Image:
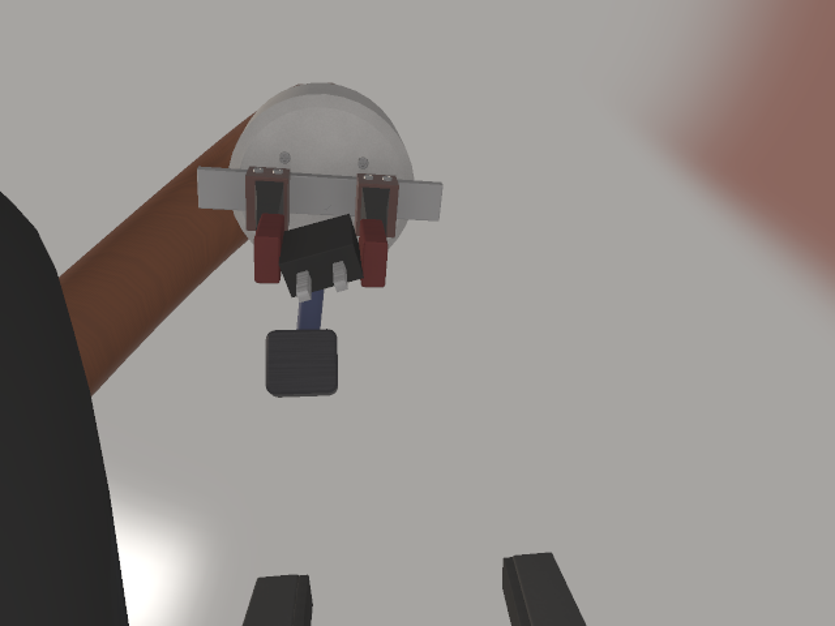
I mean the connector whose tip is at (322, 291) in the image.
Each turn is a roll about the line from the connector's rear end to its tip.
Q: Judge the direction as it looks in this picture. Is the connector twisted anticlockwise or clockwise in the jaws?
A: anticlockwise
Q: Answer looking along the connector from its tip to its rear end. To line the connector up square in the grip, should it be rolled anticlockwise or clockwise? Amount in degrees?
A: clockwise, 19°
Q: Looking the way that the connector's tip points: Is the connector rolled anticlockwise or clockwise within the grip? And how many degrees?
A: clockwise, 19°
